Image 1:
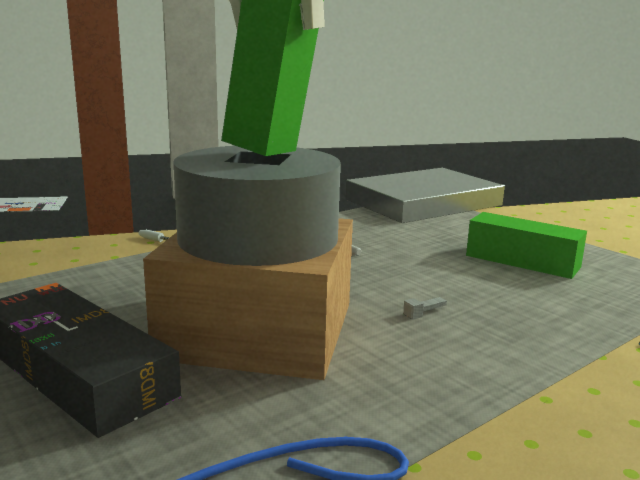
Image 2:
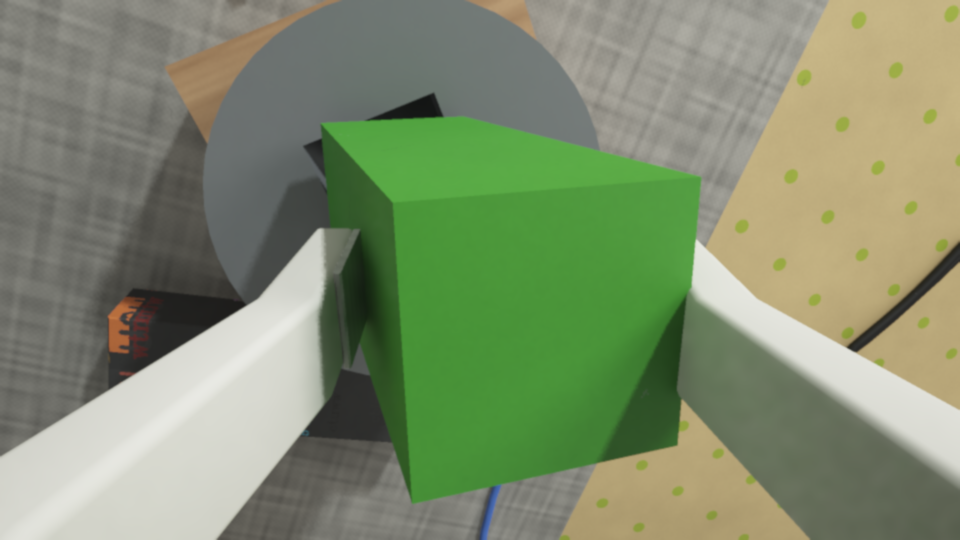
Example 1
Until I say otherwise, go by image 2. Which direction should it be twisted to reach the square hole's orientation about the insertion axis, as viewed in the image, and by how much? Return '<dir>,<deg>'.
counterclockwise,20.2
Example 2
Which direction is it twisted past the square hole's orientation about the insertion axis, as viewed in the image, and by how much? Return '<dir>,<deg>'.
clockwise,20.2
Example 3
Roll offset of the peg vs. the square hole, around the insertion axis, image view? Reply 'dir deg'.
cw 20.2
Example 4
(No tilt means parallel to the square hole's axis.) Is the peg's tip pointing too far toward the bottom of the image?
Yes
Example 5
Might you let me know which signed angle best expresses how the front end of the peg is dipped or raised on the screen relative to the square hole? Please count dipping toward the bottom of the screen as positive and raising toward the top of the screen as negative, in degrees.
+3.9°
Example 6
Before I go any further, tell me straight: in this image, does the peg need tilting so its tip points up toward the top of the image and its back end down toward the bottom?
Yes
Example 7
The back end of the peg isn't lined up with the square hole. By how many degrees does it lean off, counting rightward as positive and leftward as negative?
+9.0°
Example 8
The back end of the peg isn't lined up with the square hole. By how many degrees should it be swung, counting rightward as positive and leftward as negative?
-9.0°
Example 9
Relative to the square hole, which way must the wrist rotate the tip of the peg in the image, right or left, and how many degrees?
Right, 9.0 degrees
